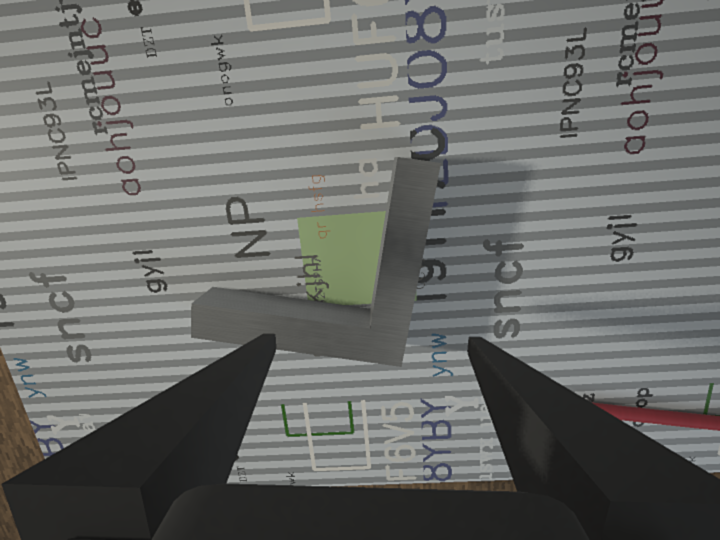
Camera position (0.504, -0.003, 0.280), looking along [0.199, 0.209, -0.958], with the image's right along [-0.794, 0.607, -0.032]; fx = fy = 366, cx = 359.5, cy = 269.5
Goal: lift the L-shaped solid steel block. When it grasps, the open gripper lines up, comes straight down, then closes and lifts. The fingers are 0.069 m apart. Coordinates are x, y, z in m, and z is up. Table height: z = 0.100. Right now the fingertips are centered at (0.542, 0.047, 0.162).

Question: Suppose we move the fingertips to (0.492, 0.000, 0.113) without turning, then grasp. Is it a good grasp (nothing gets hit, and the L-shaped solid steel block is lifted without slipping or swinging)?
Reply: No

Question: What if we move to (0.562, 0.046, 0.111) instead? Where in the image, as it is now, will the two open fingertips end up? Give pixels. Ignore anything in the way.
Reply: (270, 315) and (407, 316)

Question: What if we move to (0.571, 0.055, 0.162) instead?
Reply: (234, 397) and (415, 401)

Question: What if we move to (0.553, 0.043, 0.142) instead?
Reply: (262, 325) and (428, 328)
